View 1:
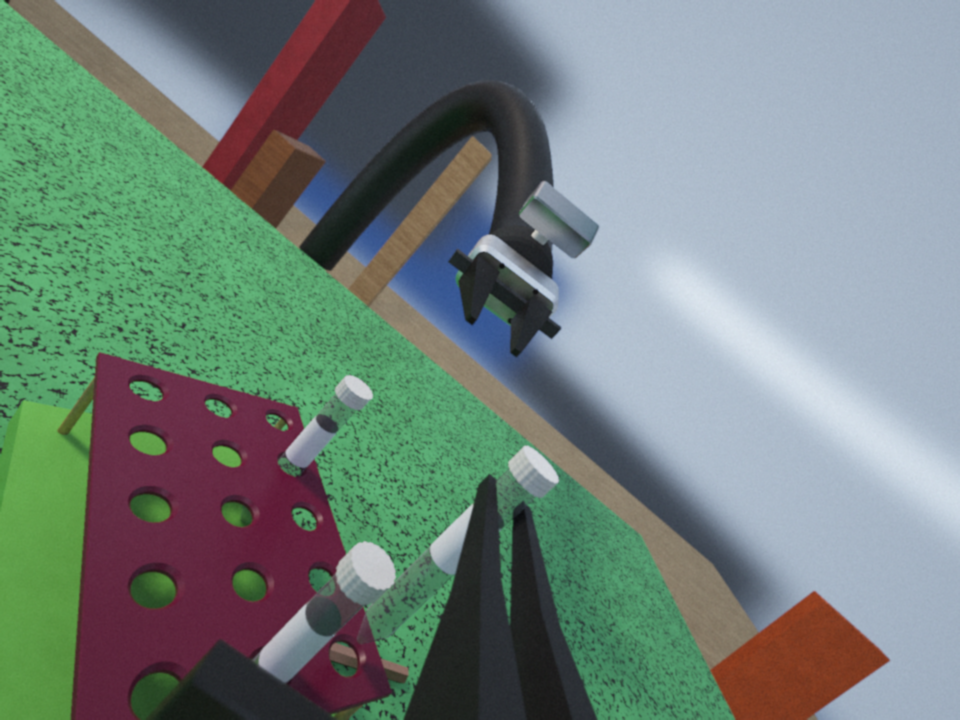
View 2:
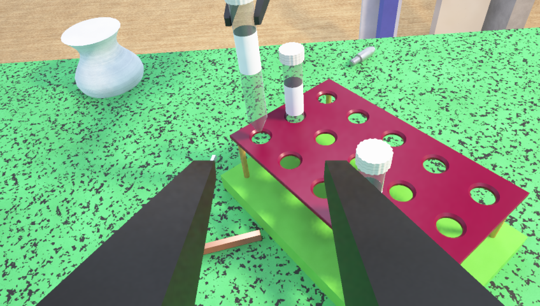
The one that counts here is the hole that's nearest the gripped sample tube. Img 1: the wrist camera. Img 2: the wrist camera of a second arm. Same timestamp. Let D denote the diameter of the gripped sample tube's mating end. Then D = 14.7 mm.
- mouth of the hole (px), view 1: [347, 655]
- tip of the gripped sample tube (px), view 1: [360, 639]
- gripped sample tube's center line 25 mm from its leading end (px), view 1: [397, 604]
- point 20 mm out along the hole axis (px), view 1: [376, 627]
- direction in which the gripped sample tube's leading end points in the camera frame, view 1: [-0.67, 0.72, 0.20]
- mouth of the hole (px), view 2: [260, 135]
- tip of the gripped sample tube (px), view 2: [259, 130]
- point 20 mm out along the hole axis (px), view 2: [257, 116]
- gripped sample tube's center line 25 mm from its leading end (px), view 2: [255, 104]
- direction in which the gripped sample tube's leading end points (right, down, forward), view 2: [0.09, 0.70, 0.71]
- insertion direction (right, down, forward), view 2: [0.09, 0.70, 0.71]
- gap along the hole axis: 8 mm
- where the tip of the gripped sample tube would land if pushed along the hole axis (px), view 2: [260, 137]
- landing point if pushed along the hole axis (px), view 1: [349, 651]
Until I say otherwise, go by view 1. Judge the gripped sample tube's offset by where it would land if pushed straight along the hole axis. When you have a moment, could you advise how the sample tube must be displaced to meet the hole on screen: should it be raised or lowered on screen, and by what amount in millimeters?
Lowered, 1 mm
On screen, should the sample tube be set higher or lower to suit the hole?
lower
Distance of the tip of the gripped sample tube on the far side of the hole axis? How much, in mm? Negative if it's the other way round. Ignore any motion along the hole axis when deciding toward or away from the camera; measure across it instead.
2
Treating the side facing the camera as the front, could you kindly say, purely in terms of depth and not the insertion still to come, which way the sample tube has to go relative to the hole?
Toward the front
